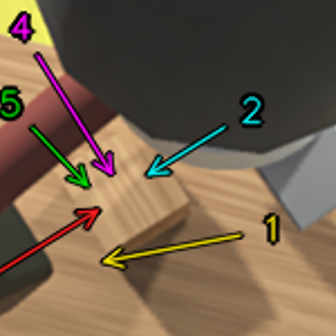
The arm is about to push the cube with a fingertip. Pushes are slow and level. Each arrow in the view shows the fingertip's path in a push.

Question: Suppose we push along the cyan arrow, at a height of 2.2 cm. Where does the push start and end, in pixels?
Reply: From (224, 127) to (149, 174)

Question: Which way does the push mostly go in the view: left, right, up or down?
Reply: left

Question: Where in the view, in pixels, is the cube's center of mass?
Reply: (125, 193)

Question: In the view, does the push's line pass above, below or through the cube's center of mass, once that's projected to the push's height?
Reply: Through it

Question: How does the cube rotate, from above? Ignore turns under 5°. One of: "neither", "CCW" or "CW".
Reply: neither
